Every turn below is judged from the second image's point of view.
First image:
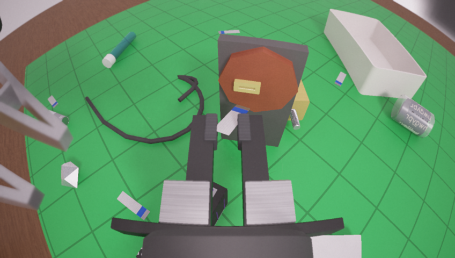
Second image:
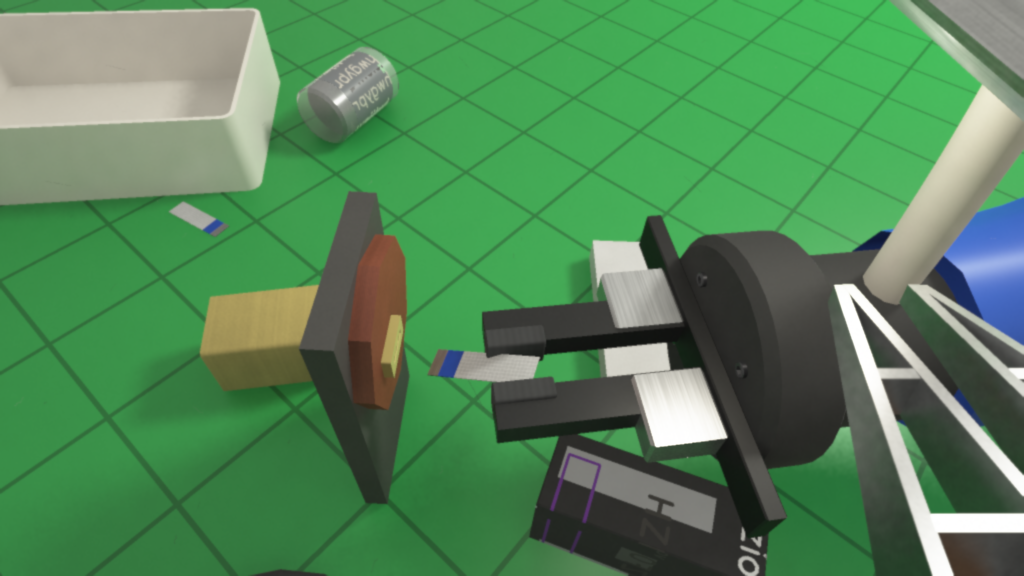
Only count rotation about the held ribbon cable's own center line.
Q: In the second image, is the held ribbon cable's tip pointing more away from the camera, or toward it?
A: Away
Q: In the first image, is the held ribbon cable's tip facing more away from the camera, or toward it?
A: Away
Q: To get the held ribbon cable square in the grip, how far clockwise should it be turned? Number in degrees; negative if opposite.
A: -7
